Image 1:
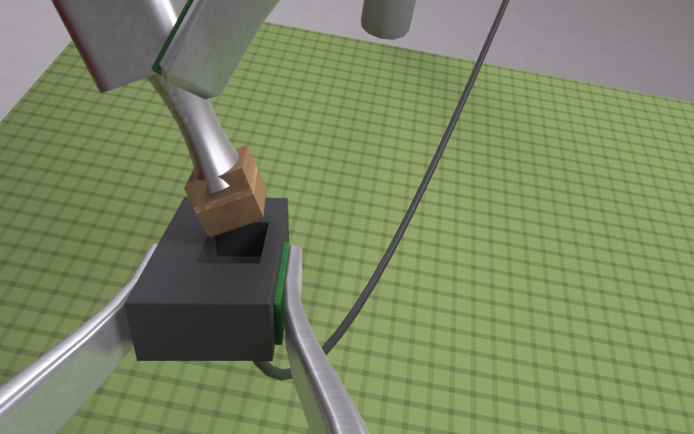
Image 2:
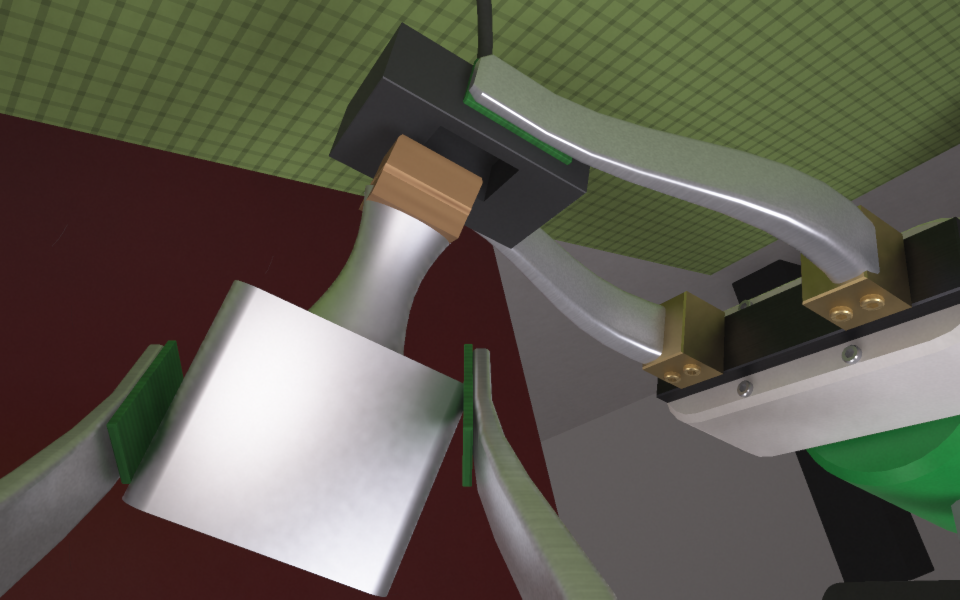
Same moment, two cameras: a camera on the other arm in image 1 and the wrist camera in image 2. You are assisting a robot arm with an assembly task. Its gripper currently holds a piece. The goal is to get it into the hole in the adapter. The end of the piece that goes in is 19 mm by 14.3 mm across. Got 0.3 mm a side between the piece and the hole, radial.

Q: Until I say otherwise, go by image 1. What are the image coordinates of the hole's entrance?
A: (234, 241)

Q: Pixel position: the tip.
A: (239, 213)

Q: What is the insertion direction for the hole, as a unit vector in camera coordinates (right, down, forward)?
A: [-0.02, 0.88, 0.48]

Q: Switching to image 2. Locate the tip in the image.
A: (433, 165)

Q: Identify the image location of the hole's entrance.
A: (463, 166)

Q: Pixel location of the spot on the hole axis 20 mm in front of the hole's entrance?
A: (444, 240)

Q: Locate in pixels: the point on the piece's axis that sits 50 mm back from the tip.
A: (331, 386)

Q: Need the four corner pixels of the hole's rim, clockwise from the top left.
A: (440, 125), (519, 169), (483, 201), (408, 162)

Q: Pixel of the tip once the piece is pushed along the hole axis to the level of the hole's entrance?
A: (437, 150)

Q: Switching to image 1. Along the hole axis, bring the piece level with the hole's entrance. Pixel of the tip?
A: (241, 228)

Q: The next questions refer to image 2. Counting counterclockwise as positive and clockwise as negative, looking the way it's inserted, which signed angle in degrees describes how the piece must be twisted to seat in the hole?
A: -6°

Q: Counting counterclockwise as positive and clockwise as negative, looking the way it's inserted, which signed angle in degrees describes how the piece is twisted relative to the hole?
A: 6°

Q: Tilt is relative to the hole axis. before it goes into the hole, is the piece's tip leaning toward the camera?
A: yes

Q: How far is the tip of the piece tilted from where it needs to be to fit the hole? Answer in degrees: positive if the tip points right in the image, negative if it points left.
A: +9°

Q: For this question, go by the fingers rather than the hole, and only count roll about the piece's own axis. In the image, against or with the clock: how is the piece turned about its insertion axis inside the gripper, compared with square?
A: with the clock

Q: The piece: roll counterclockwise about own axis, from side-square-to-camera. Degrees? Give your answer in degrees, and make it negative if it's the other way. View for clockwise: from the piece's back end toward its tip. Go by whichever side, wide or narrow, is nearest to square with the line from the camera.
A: -8

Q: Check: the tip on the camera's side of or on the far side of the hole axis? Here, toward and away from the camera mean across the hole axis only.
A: Camera's side

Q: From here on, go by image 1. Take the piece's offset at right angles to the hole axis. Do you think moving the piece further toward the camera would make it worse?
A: No
